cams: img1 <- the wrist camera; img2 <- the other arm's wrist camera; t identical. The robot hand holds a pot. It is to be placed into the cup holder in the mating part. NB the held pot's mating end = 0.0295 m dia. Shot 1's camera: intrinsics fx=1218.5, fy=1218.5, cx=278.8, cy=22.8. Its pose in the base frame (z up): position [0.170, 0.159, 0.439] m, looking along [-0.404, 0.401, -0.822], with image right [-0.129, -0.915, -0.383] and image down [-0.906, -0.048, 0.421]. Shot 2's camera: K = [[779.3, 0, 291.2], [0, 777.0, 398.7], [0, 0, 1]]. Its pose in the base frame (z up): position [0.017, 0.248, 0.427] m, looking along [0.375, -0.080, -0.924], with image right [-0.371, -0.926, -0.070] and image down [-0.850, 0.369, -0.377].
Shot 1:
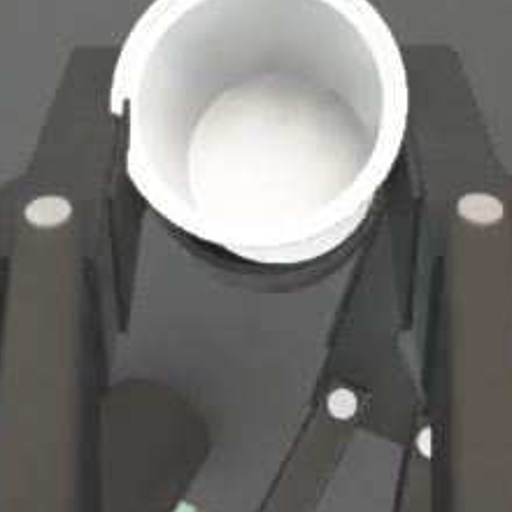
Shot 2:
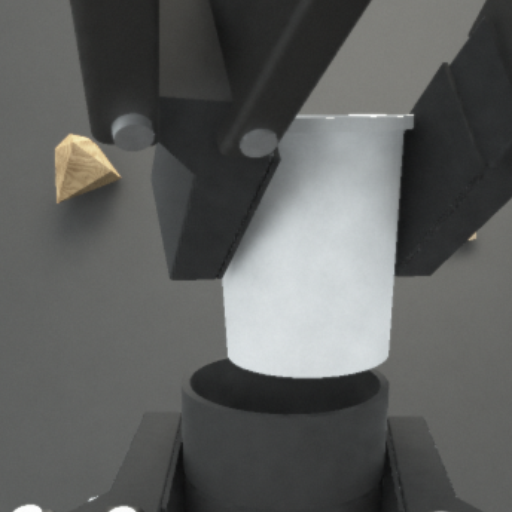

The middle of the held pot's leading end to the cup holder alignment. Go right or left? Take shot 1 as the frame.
Left
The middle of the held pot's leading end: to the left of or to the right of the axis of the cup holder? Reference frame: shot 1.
Right
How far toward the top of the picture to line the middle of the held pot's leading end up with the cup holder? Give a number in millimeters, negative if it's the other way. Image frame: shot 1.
3.7
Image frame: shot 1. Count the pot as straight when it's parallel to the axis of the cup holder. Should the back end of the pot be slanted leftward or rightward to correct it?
It should be slanted rightward.
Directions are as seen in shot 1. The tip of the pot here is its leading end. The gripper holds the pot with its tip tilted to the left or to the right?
The tip is tilted to the right.
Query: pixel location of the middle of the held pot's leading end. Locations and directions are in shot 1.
[280, 163]
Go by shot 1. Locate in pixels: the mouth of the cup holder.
[263, 148]
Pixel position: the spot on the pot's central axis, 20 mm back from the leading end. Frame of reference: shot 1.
[270, 135]
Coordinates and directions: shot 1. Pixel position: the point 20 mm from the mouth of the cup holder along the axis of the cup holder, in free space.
[256, 119]
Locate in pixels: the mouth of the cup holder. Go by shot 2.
[285, 380]
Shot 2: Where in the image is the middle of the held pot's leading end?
[307, 351]
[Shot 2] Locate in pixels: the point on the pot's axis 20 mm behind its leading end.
[307, 242]
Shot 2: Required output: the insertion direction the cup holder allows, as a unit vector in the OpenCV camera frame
[-0.02, 0.94, 0.34]
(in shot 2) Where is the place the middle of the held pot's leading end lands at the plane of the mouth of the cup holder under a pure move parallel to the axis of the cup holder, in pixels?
[307, 384]
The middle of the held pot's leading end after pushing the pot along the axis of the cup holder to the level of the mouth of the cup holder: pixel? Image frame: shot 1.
[281, 171]
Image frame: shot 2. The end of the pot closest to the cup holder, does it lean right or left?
It leans right.
